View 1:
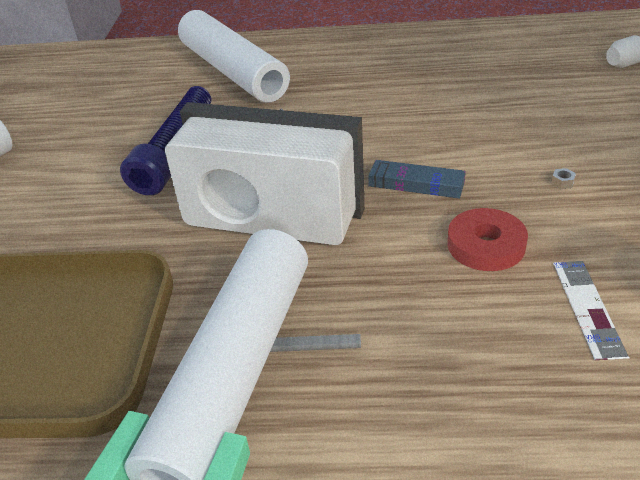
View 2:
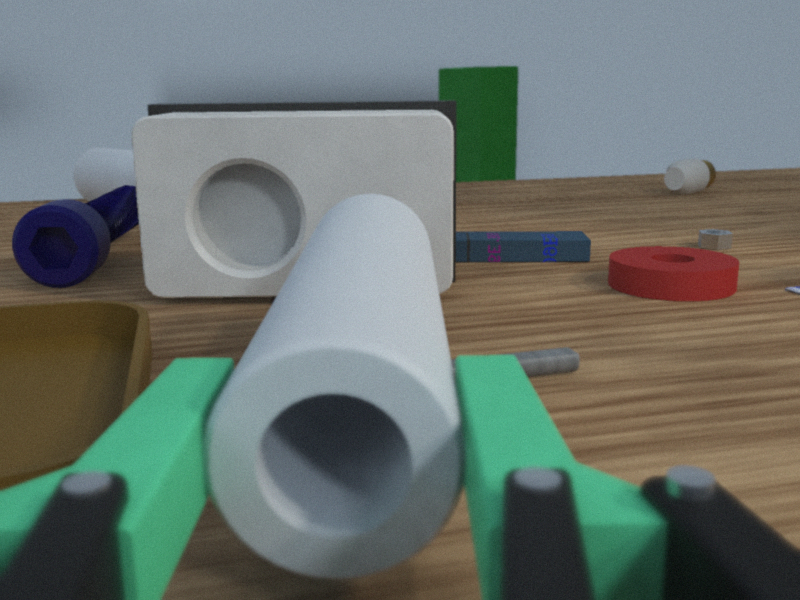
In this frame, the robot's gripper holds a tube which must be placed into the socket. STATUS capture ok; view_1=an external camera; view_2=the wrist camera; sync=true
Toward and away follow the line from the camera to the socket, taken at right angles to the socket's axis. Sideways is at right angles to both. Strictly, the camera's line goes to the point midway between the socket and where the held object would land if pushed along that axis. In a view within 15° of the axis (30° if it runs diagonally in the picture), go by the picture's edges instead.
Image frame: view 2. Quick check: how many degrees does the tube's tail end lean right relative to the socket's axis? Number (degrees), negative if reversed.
0

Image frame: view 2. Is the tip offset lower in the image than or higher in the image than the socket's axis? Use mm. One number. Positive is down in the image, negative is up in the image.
3.9

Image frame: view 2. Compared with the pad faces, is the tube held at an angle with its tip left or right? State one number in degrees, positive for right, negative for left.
0
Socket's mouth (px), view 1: (228, 197)
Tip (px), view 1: (277, 254)
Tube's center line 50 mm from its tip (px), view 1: (244, 321)
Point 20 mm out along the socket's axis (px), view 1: (215, 218)
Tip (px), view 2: (370, 253)
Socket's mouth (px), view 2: (245, 219)
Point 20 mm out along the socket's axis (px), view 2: (234, 229)
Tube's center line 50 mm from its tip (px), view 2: (363, 297)
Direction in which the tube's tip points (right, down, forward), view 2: [0.00, -0.25, 0.97]
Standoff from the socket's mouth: 37.4 mm
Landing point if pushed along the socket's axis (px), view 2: (374, 230)
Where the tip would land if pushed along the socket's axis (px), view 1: (298, 211)
